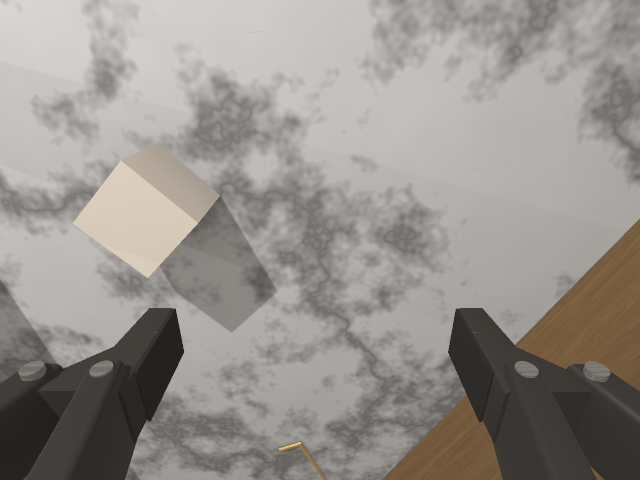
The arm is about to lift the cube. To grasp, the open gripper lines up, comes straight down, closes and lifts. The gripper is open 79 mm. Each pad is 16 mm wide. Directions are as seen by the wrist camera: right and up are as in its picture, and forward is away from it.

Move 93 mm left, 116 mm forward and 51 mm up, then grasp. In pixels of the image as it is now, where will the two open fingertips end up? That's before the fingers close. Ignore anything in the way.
(97, 199) and (228, 199)

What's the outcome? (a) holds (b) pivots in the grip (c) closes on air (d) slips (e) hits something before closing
a

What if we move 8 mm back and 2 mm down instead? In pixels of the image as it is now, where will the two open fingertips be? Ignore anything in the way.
(169, 344) and (461, 344)

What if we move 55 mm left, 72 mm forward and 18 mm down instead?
(122, 330) and (285, 330)
